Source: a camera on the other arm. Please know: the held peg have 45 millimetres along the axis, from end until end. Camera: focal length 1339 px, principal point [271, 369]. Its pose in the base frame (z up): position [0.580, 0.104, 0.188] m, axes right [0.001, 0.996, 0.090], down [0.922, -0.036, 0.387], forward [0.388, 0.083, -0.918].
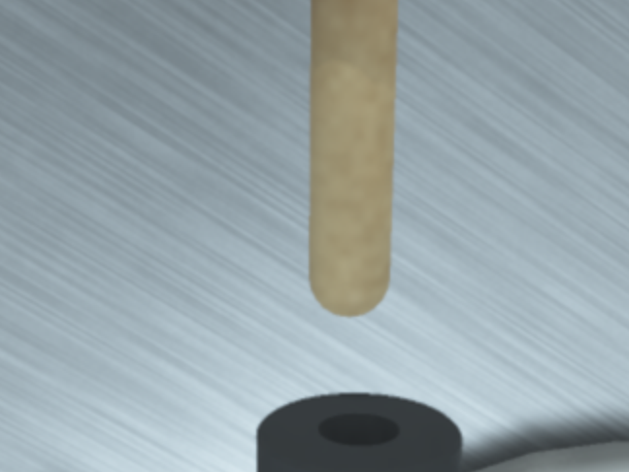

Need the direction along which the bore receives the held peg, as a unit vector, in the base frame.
[1.00, 0.00, 0.03]
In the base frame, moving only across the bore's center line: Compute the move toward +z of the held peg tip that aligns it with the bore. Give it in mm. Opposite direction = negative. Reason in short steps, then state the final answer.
Move to the right ≈ 1.1 mm, along [-0.01, 0.99, 0.15]
Move further from the camera ≈ -1.2 mm, along [0.03, 0.15, -0.99]
z: 1.1 × 0.15 + -1.2 × -0.99 = 1.4 mm
Answer: 1.4
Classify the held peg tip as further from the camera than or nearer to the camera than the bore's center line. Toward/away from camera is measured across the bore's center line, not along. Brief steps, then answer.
Tip at [348, 314], bore at [358, 429]
Gap along the axis ≈ 10.2 mm
Pushed straight in, it lands at [346, 423]
Its miss has a component of 5.6 px further from the camera
Scale that way ≈ 4.47 px/mm
Offset = 5.6 / 4.47 = 1.3 mm
Answer: Further
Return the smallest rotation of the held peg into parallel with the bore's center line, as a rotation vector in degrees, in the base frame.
[0, 0, 0]
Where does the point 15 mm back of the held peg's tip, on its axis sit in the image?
[351, 142]
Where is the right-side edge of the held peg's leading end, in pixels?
[367, 314]
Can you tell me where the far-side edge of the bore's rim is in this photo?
[359, 413]
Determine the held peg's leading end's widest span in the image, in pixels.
37 px
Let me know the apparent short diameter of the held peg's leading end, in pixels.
12 px
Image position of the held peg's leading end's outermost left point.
[330, 314]
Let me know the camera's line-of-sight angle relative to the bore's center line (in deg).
67 degrees
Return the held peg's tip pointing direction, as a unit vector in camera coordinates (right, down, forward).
[0.00, 0.93, 0.36]
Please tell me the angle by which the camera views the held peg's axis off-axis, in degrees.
71 degrees
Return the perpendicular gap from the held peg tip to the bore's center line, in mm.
1.7 mm
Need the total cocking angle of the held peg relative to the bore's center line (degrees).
0 degrees
